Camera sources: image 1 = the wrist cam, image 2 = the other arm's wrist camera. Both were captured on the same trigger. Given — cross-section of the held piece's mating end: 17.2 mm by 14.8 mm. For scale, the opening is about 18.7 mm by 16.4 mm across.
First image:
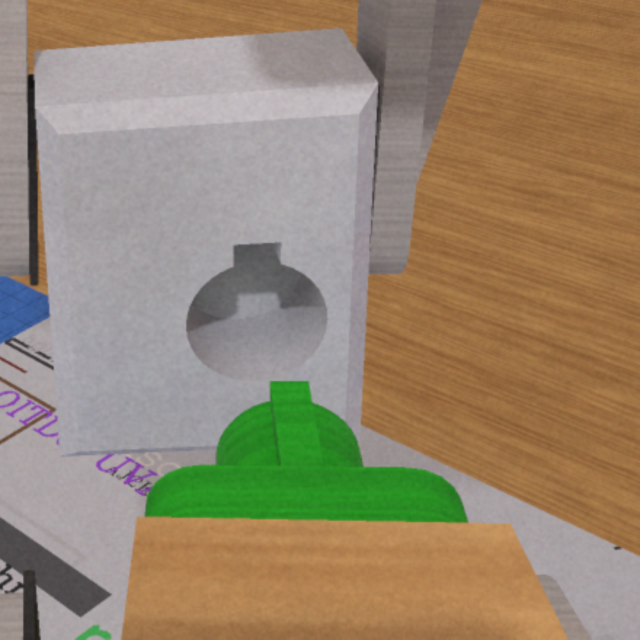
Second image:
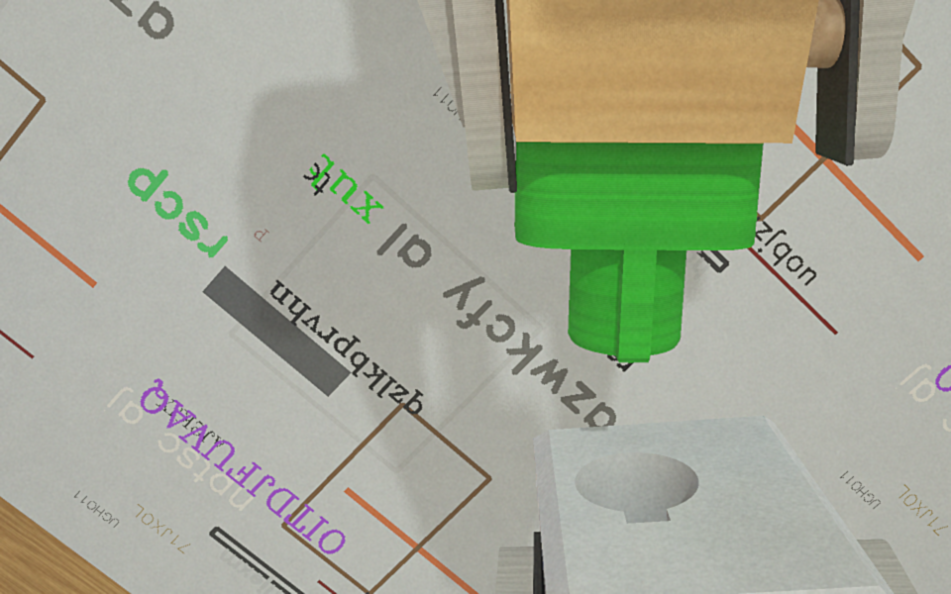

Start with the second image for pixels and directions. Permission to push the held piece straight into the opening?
Not yet. Tilt the held piece's back end 5° left, pivoting on its leading end. Shift the held piece 1.0 mm right and 4.9 mm to the near side. Then push it straight in.
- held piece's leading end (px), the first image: (286, 453)
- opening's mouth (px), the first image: (256, 322)
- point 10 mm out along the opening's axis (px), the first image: (270, 370)
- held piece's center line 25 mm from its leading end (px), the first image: (311, 628)
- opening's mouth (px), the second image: (636, 480)
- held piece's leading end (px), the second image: (623, 339)
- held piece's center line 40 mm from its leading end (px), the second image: (639, 25)
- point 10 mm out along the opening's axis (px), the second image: (633, 411)
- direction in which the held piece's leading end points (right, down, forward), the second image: [0.00, 0.96, 0.27]
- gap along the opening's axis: 18.4 mm
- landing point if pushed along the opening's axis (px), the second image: (628, 463)
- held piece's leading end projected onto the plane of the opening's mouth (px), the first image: (259, 358)
